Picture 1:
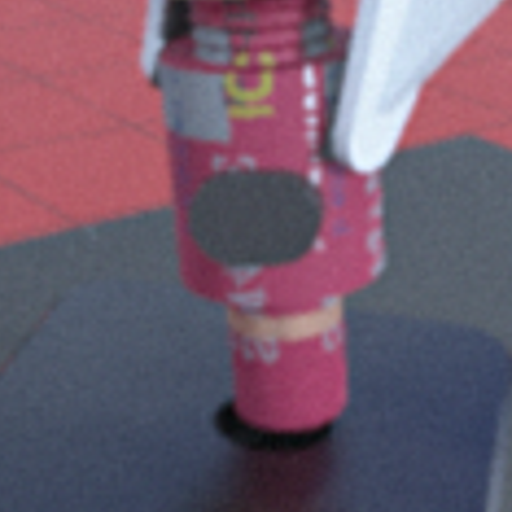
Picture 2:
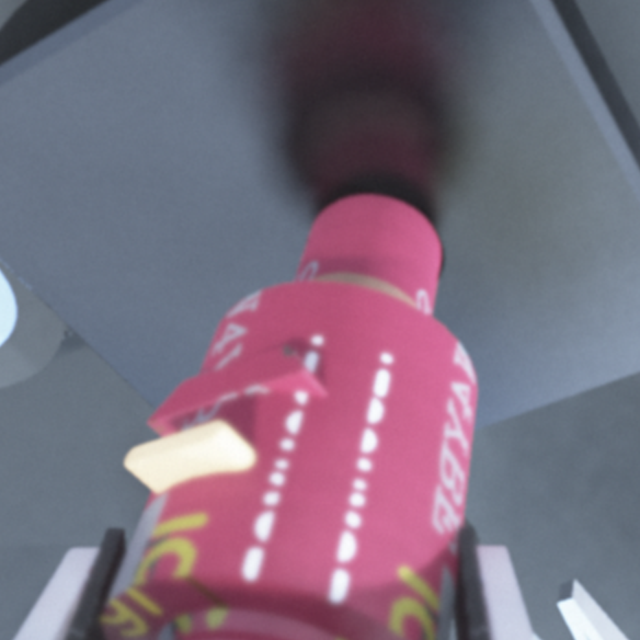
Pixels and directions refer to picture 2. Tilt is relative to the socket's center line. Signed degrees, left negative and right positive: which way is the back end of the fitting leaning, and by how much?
-7°
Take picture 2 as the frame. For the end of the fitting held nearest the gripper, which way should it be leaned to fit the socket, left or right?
right
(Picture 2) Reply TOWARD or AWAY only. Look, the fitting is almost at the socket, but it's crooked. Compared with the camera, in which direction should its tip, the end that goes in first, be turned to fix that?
AWAY
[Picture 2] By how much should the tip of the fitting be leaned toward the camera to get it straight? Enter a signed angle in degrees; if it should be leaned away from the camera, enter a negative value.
-4°
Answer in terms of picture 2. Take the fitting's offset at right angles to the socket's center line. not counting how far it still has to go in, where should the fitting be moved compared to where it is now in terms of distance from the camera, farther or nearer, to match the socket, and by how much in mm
farther, 3.8 mm
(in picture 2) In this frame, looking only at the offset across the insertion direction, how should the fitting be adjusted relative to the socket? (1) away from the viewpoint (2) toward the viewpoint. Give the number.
1
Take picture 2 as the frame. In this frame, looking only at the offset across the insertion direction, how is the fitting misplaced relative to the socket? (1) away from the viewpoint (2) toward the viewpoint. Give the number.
2
